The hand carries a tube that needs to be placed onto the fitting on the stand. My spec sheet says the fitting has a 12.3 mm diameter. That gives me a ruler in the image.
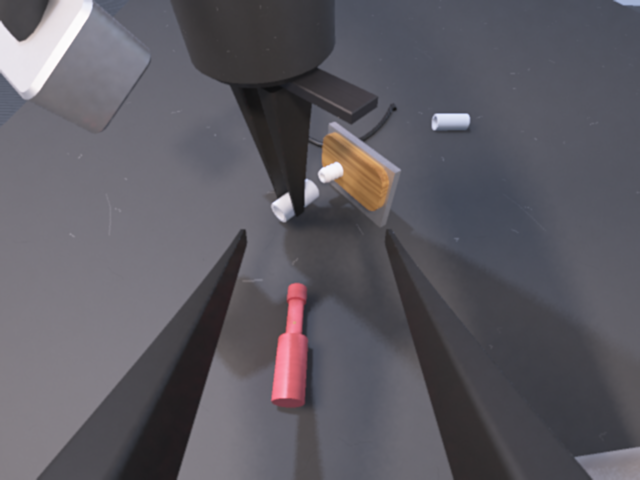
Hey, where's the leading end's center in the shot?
(311, 188)

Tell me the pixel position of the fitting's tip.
(322, 176)

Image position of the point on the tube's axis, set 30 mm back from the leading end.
(283, 209)

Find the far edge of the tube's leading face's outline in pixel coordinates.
(307, 190)

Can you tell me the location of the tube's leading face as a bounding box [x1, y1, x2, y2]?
[304, 179, 319, 197]

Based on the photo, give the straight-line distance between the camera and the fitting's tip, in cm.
27.5 cm

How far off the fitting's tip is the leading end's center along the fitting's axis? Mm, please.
9.2 mm

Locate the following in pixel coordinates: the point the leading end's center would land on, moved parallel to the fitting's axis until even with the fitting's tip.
(321, 184)

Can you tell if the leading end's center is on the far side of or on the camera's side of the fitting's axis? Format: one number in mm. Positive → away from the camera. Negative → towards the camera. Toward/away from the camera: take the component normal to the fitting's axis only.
6.5

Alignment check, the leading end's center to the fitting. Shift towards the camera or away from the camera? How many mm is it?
Towards, 6.5 mm

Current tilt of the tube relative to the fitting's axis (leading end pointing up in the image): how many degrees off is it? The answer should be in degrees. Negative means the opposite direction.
11

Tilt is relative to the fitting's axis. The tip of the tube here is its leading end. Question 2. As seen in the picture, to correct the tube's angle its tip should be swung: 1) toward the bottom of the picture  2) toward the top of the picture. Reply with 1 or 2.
1
